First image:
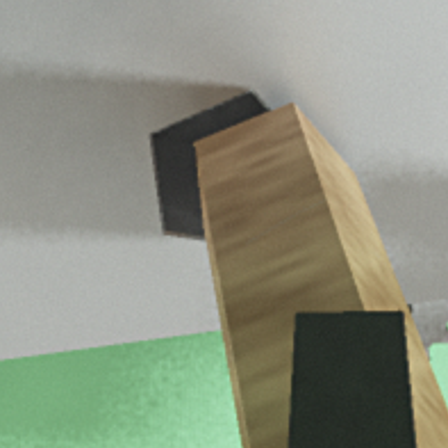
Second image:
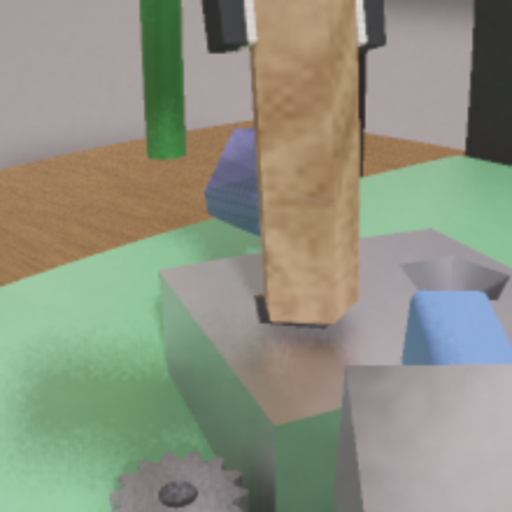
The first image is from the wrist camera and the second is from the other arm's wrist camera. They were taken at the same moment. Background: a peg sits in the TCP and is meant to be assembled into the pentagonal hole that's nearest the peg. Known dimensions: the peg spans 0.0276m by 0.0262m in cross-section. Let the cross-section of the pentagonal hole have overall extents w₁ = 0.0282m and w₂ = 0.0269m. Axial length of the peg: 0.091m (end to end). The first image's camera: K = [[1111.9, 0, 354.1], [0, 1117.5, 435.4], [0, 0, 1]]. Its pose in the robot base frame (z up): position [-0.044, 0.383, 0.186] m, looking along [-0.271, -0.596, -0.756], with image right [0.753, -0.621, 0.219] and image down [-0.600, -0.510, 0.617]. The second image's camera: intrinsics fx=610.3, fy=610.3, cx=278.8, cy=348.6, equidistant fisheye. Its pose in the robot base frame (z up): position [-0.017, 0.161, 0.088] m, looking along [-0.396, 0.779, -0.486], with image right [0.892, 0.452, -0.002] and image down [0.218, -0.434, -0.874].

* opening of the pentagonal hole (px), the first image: (230, 177)
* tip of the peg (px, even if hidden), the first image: (269, 180)
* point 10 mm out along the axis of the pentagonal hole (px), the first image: (239, 204)
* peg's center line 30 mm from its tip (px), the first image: (296, 278)
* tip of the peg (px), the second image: (308, 306)
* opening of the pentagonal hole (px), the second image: (299, 306)
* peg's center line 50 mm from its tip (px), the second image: (302, 126)
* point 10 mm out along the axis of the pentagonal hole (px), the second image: (299, 274)
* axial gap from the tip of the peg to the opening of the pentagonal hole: 2.7 mm
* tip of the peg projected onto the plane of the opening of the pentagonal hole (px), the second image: (308, 315)
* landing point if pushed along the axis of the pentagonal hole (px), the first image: (266, 173)
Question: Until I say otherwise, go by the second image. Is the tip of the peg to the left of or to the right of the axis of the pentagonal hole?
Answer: right
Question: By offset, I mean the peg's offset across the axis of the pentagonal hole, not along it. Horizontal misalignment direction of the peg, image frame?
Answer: right
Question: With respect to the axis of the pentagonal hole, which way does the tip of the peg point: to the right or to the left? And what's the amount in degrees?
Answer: right, 2.6°
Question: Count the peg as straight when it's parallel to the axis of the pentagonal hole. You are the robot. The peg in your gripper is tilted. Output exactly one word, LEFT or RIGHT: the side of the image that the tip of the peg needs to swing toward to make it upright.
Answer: LEFT
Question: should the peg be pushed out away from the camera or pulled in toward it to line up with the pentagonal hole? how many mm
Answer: pushed out away from the camera, 5.5 mm
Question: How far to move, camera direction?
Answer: 5.5 mm away from the camera.
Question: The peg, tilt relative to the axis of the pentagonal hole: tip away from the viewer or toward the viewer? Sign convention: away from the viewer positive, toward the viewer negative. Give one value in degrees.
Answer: -0.6
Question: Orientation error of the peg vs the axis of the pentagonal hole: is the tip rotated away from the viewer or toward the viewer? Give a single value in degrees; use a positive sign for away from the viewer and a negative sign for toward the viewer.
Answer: -0.6
